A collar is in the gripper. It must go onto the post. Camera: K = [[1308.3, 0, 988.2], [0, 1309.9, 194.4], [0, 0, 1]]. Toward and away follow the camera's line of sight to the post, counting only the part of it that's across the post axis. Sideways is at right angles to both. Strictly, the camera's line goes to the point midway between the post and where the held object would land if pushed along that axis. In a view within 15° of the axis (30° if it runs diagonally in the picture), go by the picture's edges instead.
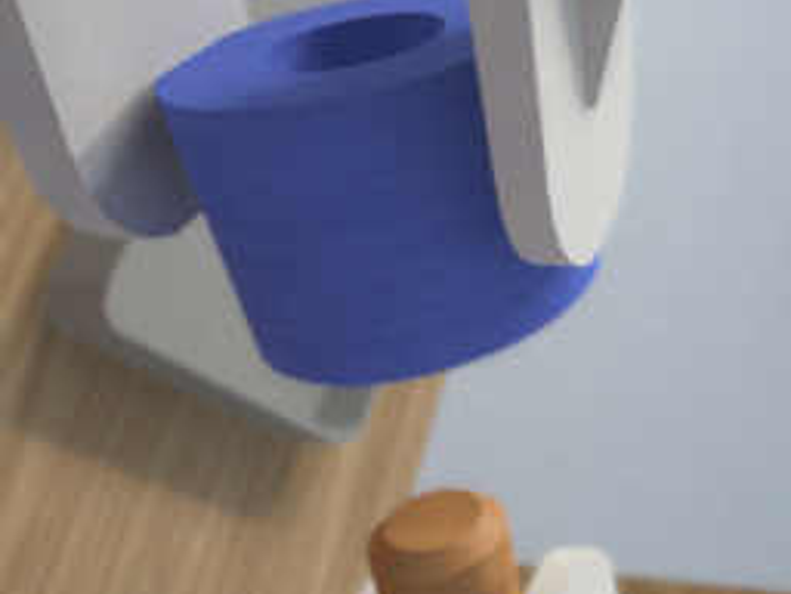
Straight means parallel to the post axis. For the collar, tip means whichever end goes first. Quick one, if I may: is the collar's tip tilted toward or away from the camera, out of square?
Toward

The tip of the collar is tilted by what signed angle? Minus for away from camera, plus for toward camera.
+4°

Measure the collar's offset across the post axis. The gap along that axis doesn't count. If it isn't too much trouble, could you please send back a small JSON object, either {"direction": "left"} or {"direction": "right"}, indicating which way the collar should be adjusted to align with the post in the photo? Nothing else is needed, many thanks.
{"direction": "left"}

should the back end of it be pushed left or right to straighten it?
right

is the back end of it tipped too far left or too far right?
left

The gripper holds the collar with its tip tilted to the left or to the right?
The tip is tilted to the right.

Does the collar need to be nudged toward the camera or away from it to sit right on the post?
Toward it

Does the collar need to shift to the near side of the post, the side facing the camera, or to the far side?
near
